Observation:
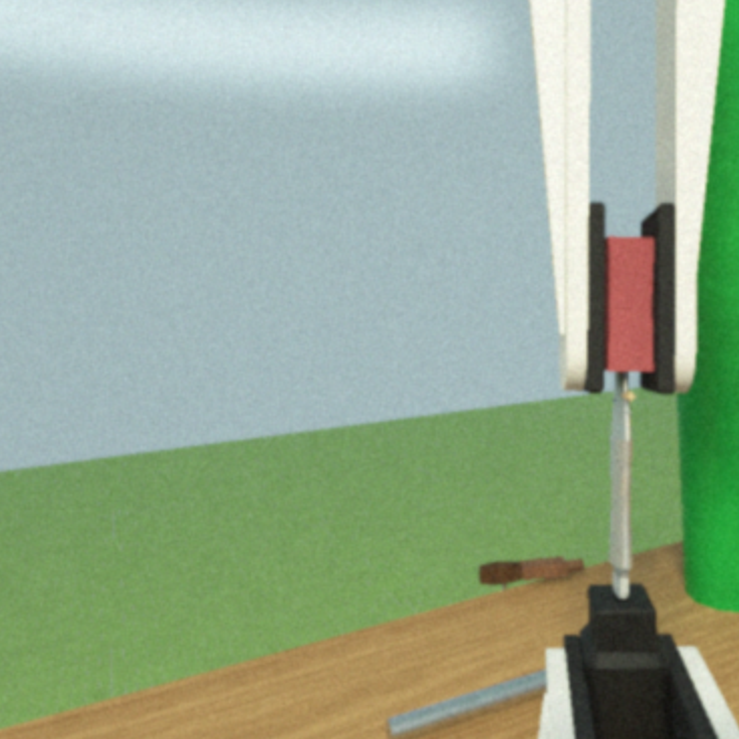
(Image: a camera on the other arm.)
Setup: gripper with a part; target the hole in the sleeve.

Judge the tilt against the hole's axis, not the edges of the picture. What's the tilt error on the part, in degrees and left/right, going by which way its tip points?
2° left

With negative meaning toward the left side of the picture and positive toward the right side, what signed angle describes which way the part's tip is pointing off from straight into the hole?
-2°

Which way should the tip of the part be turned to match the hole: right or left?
Right
